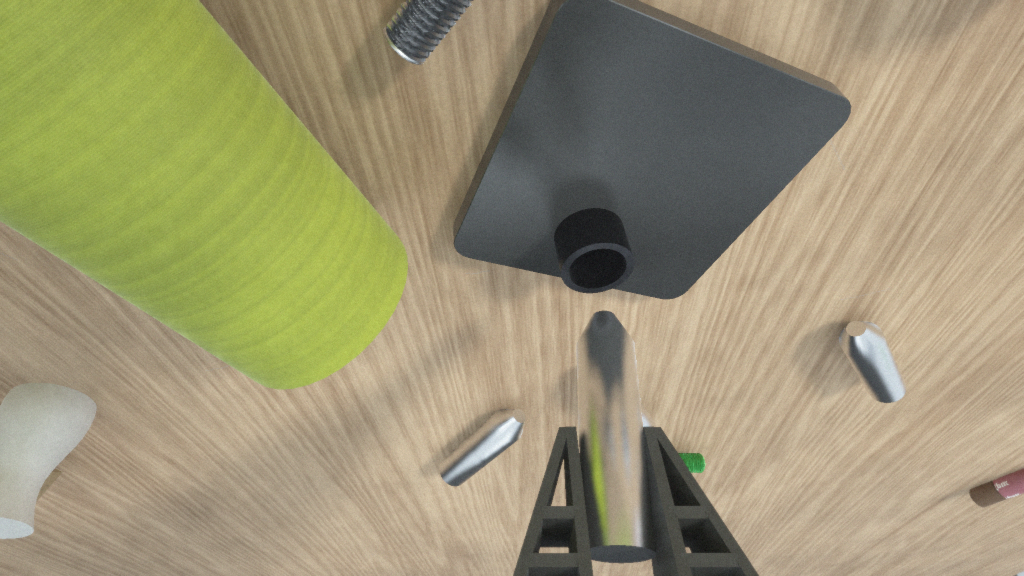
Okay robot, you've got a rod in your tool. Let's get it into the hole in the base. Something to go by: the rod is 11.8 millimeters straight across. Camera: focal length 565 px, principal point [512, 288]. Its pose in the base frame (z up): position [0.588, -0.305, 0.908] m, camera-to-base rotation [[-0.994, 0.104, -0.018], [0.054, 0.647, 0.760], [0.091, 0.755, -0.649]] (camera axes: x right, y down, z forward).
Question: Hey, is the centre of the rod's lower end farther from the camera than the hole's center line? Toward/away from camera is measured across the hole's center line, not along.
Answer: Yes
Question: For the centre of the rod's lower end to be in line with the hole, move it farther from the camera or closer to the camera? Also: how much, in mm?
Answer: Closer, 7.0 mm
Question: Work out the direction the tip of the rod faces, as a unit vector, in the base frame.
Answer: [-0.14, -0.04, -0.99]
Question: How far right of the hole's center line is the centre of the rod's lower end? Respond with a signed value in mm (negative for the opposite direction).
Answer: -1.3
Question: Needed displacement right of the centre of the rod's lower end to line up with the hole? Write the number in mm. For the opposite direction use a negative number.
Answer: 1.3
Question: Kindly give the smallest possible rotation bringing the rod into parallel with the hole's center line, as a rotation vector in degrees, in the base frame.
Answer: [2, -8, 0]
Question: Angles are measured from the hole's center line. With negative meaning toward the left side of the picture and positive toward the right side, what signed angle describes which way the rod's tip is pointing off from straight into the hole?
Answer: +8°
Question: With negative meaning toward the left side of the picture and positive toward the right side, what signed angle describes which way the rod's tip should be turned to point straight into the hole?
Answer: -8°
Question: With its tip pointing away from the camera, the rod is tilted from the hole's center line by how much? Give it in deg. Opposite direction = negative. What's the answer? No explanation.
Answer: 0
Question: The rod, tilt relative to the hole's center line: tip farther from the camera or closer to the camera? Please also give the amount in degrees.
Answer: 0 deg
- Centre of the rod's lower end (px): [603, 317]
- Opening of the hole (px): [597, 269]
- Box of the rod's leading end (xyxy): [591, 310, 615, 324]
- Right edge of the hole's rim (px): [626, 262]
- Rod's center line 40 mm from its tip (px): [616, 511]
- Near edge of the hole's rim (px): [592, 250]
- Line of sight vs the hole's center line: 49 deg
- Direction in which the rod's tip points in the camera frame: [0.05, -0.79, 0.62]
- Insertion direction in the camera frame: [-0.09, -0.76, 0.65]
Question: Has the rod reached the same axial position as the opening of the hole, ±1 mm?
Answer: No
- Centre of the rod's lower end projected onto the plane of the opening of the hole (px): [596, 291]
